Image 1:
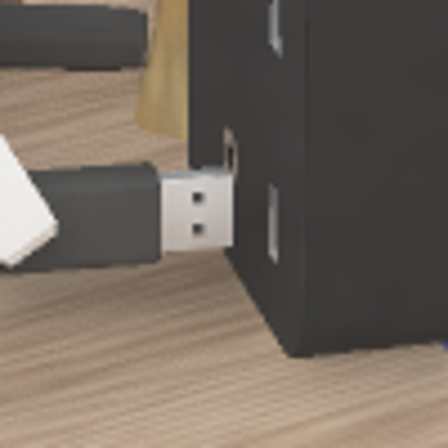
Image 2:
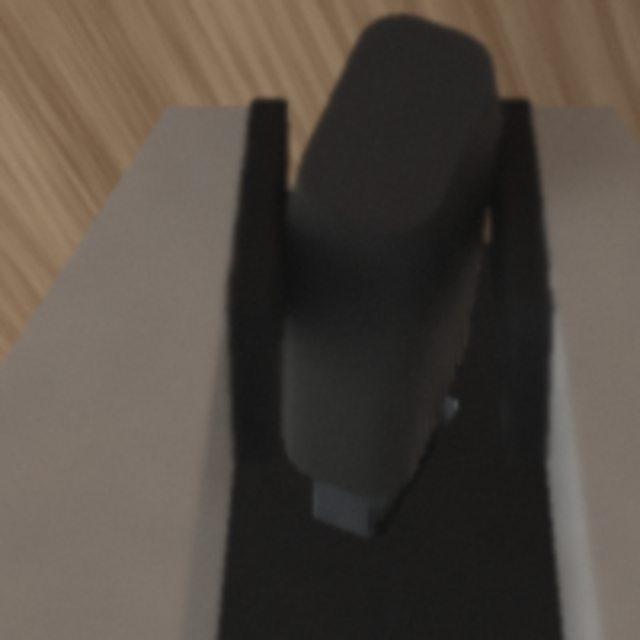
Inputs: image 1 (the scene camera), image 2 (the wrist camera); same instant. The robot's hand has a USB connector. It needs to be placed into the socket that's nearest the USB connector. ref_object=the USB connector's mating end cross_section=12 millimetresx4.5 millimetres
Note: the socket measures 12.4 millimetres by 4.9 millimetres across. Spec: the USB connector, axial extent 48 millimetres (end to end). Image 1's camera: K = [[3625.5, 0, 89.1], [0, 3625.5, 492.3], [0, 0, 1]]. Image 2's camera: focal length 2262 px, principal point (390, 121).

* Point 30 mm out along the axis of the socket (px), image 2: (392, 266)
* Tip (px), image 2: (371, 456)
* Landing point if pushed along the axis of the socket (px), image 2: (373, 493)
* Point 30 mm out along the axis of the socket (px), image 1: (89, 242)

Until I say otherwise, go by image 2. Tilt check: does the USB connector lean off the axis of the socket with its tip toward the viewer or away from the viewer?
Away

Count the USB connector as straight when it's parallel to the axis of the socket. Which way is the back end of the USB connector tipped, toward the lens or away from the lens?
Toward the lens
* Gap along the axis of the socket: 7.0 mm
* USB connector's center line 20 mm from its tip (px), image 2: (380, 340)
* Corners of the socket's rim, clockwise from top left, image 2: (403, 375), (460, 402), (384, 537), (326, 508)
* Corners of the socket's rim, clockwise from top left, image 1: (270, 181), (278, 193), (277, 265), (269, 252)

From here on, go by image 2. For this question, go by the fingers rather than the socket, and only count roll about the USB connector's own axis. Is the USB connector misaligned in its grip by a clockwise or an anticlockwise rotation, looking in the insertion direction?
Clockwise

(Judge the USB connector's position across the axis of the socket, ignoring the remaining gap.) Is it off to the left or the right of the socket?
left
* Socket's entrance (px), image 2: (394, 454)

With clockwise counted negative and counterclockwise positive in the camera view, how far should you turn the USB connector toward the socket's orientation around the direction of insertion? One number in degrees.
-7°

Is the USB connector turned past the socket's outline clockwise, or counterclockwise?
counterclockwise
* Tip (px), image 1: (231, 207)
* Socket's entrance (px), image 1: (273, 223)
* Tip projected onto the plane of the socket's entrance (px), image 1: (273, 202)
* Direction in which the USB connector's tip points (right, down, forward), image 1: [0.99, -0.09, 0.14]

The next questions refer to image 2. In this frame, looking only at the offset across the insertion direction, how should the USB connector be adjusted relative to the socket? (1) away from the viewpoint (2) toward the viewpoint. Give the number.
1

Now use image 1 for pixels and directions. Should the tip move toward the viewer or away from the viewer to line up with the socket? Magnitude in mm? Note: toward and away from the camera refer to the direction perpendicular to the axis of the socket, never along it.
1.4 mm away

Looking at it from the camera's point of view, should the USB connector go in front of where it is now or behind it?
behind

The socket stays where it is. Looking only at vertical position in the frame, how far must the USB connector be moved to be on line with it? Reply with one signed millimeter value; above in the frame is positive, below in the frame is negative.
-3.2 mm

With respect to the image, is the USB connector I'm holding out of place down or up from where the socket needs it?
up
